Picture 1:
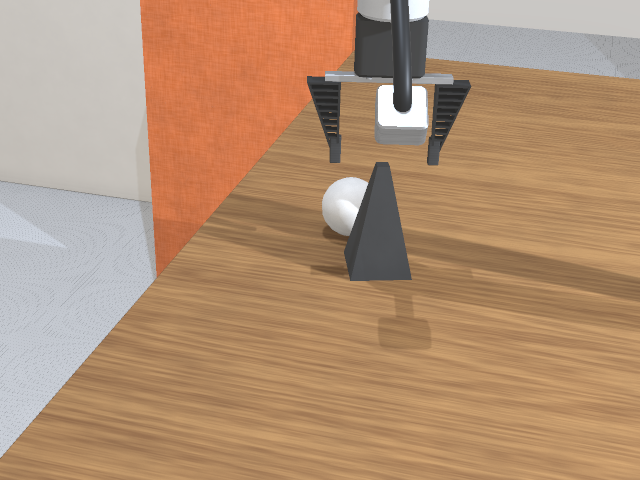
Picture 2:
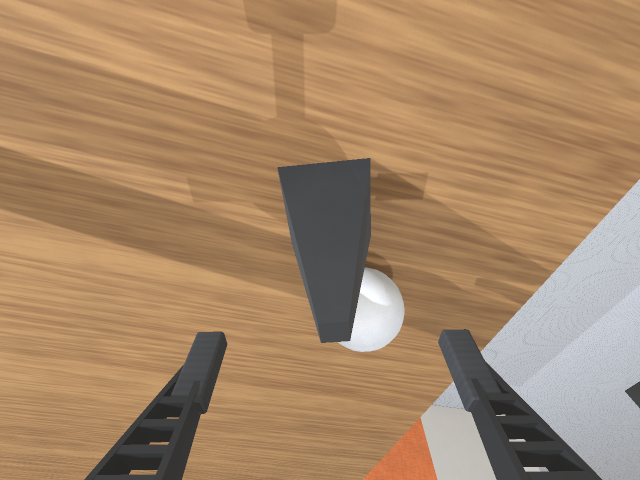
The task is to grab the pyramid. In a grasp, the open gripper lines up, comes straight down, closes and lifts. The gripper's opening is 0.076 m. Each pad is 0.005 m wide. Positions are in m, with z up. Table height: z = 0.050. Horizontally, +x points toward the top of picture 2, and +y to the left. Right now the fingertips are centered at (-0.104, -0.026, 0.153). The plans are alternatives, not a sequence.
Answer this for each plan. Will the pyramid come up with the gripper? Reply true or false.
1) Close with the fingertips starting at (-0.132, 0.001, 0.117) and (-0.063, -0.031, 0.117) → false
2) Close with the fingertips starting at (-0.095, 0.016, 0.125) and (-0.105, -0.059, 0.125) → true
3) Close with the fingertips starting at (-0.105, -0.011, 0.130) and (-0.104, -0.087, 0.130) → true
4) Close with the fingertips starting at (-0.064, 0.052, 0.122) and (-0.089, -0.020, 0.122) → false
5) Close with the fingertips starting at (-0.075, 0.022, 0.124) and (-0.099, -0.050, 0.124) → false
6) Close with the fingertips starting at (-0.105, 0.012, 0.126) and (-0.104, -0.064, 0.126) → true
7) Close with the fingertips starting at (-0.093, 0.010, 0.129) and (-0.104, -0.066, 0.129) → true
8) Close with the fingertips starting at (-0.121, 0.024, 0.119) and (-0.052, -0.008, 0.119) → false
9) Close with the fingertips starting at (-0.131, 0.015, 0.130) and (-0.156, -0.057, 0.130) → false
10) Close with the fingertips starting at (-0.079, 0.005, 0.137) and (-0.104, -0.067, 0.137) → false
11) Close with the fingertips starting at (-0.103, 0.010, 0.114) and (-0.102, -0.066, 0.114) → true
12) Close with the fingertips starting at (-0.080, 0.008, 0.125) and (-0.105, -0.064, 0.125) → false
